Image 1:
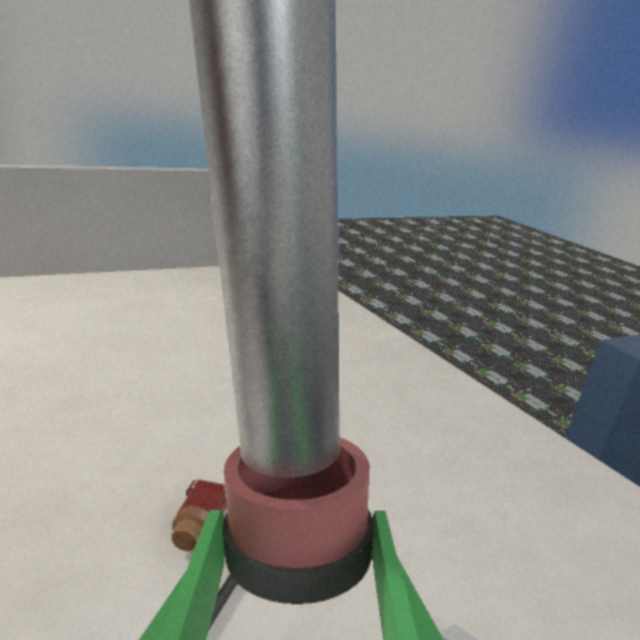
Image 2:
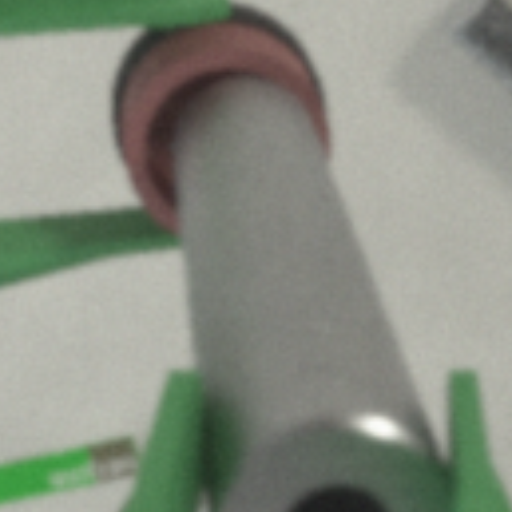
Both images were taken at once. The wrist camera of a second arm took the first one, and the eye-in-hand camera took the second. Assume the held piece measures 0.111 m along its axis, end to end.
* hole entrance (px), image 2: (228, 149)
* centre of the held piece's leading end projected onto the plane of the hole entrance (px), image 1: (290, 460)
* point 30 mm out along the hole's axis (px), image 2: (248, 222)
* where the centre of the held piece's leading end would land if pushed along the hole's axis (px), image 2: (243, 140)
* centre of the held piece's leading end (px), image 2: (245, 146)

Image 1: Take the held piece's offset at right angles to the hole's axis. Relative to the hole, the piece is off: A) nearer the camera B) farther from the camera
B

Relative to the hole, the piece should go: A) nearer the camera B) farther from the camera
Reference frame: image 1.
A
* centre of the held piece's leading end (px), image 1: (290, 449)
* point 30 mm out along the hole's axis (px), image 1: (294, 330)
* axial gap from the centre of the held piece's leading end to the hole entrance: 2.8 mm
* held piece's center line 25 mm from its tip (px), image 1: (283, 338)

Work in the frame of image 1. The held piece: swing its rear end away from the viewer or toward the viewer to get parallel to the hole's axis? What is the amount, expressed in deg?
away, 1°
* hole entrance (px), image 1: (297, 465)
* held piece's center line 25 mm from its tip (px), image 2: (257, 200)

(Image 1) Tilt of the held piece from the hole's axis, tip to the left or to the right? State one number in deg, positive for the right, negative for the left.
2

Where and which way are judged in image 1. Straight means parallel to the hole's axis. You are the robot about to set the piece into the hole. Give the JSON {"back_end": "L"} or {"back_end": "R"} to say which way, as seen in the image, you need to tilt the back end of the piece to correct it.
{"back_end": "R"}

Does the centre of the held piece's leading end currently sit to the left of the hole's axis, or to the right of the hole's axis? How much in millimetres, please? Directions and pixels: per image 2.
right, 2.5 mm

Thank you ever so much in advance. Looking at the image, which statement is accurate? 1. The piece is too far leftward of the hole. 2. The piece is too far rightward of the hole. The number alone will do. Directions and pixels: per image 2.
2
